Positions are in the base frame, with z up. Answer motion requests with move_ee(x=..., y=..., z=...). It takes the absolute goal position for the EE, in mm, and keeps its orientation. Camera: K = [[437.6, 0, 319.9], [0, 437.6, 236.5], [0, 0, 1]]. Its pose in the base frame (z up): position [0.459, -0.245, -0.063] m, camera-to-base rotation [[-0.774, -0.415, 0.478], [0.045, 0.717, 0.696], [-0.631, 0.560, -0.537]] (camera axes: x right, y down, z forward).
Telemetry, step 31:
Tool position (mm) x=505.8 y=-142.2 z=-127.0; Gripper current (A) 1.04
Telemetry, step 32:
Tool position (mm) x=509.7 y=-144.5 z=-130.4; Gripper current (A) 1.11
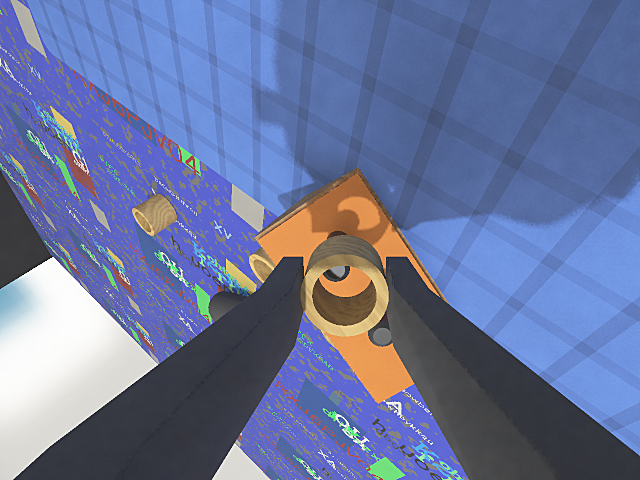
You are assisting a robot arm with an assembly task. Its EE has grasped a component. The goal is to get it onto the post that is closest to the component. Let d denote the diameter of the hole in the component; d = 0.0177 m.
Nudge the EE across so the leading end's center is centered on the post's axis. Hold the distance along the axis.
move_ee(x=512.3, y=-144.5, z=-128.5)

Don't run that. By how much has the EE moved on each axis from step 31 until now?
x=3.9 y=-2.3 z=-3.4
